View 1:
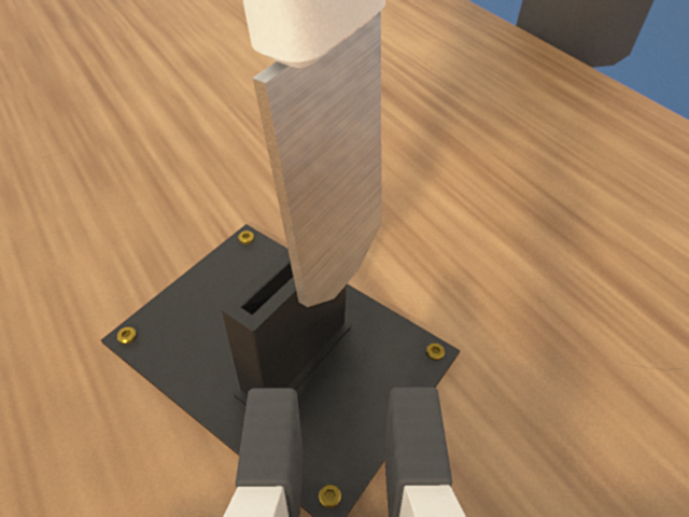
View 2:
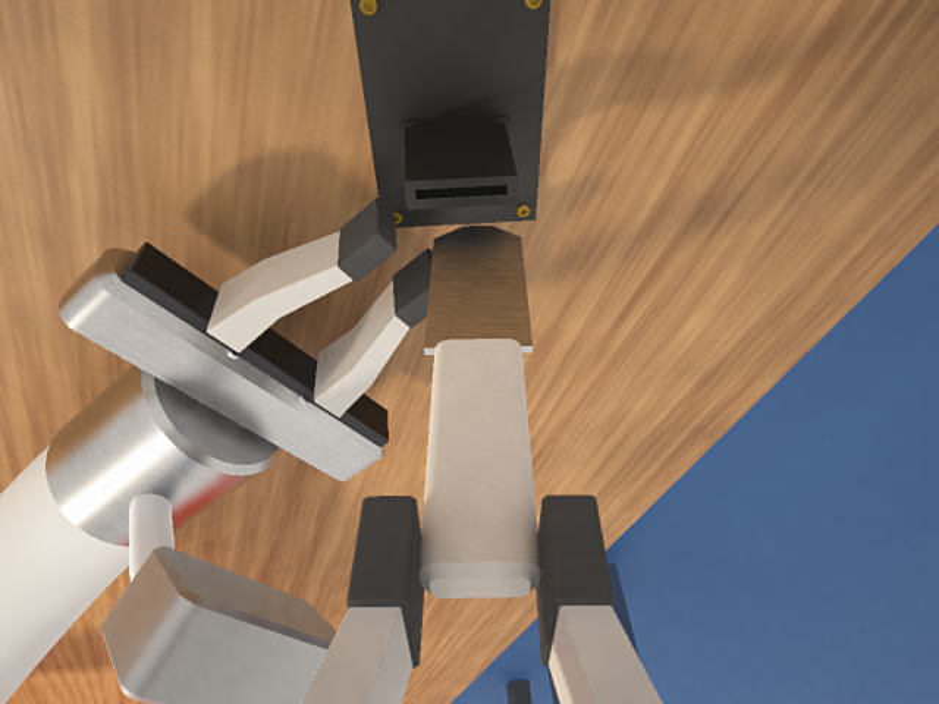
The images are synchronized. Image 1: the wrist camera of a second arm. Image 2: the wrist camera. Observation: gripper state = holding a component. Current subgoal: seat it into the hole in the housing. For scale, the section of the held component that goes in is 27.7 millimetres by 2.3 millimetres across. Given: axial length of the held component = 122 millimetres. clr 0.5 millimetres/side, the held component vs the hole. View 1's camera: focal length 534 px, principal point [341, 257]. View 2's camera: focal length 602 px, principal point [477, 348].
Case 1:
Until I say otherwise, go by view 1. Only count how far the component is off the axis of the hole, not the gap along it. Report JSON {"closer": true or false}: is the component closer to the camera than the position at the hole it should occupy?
{"closer": true}
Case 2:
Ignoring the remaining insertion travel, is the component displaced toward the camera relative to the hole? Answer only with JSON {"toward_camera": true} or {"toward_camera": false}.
{"toward_camera": true}
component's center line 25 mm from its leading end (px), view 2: [477, 271]
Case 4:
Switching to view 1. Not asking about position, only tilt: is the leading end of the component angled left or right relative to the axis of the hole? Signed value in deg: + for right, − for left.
5
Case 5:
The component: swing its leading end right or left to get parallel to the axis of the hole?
left
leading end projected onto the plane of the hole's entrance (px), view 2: [477, 226]
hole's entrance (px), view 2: [461, 192]
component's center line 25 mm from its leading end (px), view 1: [337, 205]
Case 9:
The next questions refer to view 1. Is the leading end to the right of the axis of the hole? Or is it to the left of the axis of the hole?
right
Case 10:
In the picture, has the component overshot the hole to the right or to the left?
It has overshot to the right.
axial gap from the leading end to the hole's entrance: 0.5 mm
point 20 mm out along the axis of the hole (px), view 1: [284, 208]
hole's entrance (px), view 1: [288, 271]
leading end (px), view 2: [477, 227]
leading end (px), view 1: [344, 283]
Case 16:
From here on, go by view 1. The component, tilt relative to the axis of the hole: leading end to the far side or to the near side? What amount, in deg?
2° to the far side
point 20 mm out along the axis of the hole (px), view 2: [466, 229]
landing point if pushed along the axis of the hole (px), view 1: [344, 284]
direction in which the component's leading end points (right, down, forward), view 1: [0.06, 0.64, 0.76]
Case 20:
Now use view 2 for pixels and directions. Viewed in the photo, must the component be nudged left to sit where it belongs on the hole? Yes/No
Yes
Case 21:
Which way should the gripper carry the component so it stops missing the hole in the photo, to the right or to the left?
It should carry it to the left.
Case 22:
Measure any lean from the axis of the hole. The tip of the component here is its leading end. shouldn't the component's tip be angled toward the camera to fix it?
yes
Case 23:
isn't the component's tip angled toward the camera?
no
